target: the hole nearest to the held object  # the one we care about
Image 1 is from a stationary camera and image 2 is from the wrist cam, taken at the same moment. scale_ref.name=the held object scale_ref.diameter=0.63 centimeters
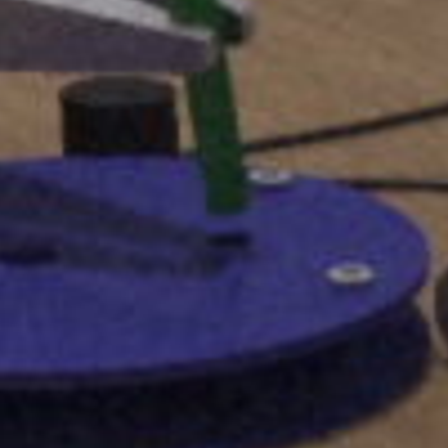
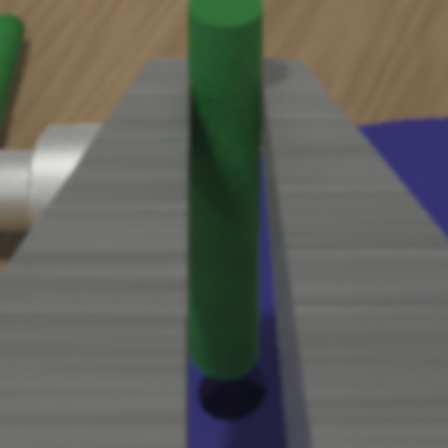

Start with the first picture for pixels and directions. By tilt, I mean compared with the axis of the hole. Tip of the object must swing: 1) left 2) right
1
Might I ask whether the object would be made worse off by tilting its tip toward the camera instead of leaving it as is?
No
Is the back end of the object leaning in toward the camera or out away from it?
toward
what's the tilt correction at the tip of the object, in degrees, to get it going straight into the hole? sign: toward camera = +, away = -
+8°
